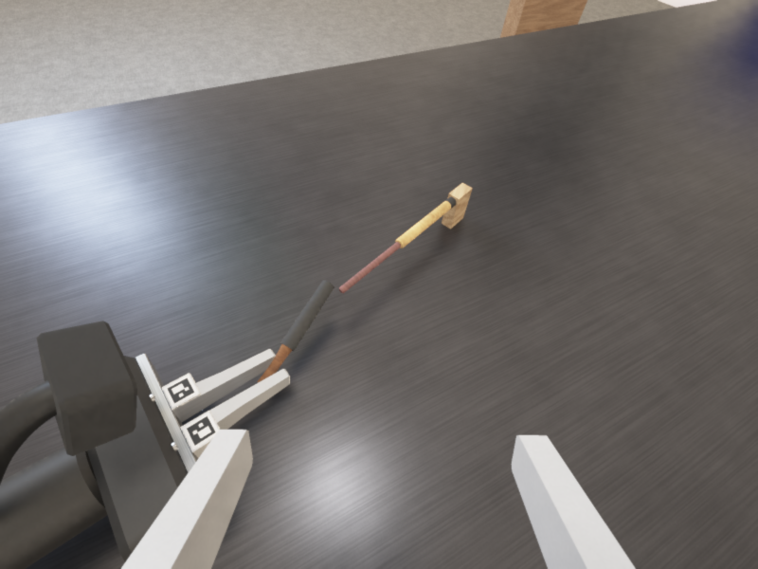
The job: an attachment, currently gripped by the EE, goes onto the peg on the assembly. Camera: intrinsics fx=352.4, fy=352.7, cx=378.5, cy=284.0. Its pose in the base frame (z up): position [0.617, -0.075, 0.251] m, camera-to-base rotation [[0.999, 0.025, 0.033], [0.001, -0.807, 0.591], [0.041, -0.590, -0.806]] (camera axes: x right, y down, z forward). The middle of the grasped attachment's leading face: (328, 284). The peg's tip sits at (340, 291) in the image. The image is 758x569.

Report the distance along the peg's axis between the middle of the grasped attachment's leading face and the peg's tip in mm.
2 mm
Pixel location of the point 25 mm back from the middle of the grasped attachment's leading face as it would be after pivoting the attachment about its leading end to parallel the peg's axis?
(303, 303)
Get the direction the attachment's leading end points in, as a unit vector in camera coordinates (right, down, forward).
[0.48, -0.81, 0.35]
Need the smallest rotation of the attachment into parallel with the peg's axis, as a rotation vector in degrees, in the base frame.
[-9, 8, -14]
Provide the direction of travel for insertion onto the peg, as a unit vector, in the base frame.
[0.68, 0.73, 0.00]
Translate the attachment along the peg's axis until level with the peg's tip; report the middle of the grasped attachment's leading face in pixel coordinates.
(330, 282)
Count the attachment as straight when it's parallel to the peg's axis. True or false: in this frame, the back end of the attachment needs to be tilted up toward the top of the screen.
True
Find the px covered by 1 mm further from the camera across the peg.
0.5
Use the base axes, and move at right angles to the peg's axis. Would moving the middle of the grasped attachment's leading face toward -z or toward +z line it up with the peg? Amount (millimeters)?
0 mm
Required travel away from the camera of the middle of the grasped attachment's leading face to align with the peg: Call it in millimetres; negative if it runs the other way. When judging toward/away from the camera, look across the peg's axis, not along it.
-6
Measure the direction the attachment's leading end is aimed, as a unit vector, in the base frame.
[0.47, 0.86, 0.21]
